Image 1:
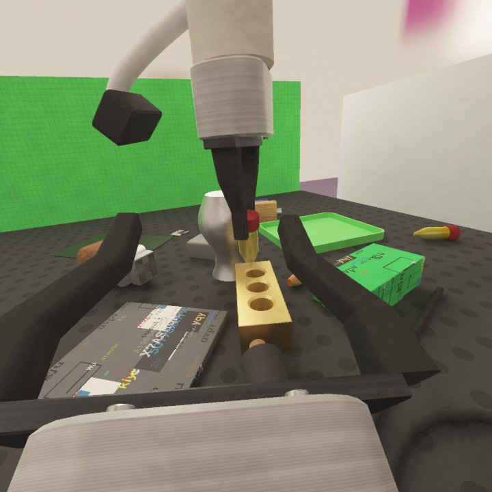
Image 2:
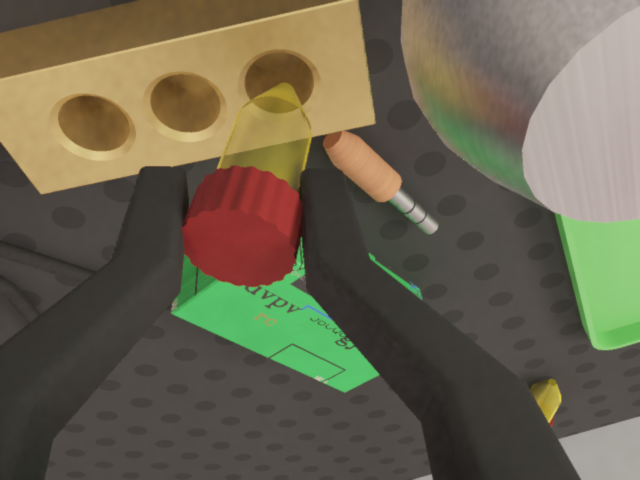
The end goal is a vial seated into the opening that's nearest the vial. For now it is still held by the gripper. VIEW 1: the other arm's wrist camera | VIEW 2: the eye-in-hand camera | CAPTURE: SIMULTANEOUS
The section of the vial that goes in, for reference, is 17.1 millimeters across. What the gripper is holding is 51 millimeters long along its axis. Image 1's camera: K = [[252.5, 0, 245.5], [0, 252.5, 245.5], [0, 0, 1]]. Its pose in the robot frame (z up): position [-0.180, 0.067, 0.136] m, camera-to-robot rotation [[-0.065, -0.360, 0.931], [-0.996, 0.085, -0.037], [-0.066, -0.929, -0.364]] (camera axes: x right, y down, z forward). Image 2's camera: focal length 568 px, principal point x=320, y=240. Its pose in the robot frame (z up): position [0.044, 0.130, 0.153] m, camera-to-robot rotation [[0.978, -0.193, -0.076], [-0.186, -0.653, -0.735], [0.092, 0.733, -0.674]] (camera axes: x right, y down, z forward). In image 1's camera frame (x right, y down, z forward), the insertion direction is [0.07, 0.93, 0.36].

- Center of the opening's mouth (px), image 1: x=255, y=272
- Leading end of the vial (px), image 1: x=250, y=264
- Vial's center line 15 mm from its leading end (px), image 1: x=249, y=251
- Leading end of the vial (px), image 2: x=285, y=90
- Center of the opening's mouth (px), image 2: x=279, y=87
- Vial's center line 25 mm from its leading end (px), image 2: x=265, y=157
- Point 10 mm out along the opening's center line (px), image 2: x=281, y=110
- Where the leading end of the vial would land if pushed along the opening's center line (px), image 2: x=283, y=73
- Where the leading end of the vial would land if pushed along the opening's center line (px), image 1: x=250, y=271
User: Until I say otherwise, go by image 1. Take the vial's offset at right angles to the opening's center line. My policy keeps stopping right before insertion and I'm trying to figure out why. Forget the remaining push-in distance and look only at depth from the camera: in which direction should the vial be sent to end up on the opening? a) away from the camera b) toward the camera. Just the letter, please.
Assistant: b
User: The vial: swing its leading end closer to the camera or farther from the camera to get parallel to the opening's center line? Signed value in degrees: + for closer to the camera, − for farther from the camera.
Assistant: 13
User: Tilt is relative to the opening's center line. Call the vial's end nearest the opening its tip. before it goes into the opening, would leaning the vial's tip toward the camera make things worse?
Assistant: no
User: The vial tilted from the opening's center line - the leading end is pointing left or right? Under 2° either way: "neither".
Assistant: neither
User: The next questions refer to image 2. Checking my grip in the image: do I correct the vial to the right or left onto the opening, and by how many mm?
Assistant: Left, 1.3 mm
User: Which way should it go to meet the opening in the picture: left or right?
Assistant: Left
